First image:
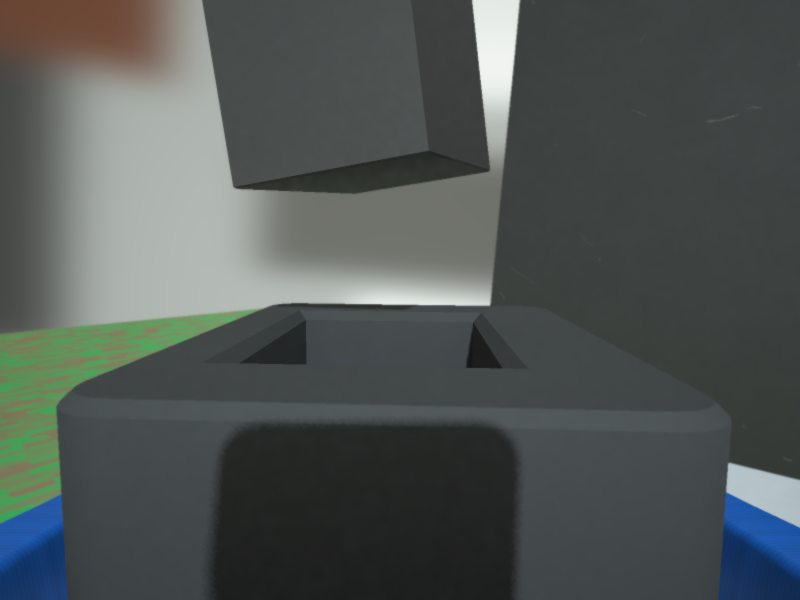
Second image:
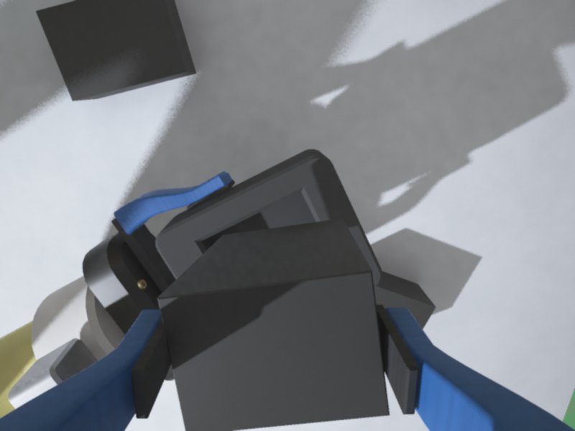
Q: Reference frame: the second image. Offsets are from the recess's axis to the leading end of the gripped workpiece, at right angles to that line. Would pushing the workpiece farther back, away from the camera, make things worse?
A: No
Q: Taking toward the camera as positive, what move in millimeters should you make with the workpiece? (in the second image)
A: -4 mm
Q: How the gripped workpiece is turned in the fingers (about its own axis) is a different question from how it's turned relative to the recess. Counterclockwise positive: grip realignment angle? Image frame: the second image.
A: -9°
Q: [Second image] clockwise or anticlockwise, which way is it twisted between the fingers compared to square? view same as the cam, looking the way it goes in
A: anticlockwise
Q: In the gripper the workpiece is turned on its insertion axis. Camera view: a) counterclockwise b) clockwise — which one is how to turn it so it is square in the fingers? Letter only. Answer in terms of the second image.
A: b
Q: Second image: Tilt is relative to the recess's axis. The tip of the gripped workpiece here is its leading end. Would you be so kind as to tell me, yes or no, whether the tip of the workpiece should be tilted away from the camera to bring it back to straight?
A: No
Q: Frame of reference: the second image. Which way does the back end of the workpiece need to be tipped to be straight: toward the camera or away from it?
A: The back end needs to be tipped away from the camera.
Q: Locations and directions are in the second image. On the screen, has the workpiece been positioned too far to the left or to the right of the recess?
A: It has been positioned too far to the right.
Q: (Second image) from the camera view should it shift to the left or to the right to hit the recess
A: to the left
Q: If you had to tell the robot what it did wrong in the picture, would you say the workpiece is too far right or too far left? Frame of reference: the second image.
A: I'd say it's too far right.
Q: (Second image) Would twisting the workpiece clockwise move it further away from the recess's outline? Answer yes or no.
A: Yes
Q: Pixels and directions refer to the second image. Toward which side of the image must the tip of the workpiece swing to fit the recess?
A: Left
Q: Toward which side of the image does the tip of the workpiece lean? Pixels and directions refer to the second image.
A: Right
